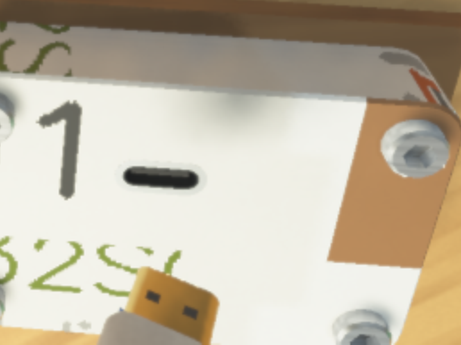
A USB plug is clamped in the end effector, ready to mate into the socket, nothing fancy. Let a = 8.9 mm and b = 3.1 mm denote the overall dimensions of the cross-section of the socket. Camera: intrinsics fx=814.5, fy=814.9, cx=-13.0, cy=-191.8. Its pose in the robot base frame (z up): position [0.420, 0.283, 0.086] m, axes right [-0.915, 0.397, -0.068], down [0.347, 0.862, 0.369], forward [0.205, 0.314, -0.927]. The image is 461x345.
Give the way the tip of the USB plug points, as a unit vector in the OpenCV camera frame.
[0.43, -0.32, 0.84]
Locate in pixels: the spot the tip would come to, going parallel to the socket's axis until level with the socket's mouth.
(160, 177)
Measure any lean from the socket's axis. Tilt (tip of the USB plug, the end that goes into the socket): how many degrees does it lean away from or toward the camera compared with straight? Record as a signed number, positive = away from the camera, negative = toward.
5°
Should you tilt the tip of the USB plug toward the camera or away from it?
toward
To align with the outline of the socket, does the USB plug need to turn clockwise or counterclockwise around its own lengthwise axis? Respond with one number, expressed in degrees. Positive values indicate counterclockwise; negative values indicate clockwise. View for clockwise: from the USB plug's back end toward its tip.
-1
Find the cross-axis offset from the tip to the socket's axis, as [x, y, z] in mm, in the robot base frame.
[0.0, 0.0, 0.0]
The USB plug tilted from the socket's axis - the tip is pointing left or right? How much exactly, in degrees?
right, 21°
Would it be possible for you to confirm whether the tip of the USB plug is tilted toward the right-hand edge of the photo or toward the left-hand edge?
It is tilted toward the right-hand edge.
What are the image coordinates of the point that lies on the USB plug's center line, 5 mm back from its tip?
(166, 328)
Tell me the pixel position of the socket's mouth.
(160, 177)
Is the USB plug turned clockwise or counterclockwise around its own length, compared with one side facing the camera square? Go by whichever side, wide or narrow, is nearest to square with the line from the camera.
counterclockwise
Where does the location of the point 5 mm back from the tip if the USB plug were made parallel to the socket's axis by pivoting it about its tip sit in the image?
(186, 333)
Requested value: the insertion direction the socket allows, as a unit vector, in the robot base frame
[0.00, 0.00, -1.00]
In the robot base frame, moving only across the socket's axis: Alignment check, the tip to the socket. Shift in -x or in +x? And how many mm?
0 mm
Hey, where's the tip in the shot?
(178, 285)
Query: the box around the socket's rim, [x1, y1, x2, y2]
[122, 165, 199, 189]
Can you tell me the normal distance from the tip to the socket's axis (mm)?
0 mm
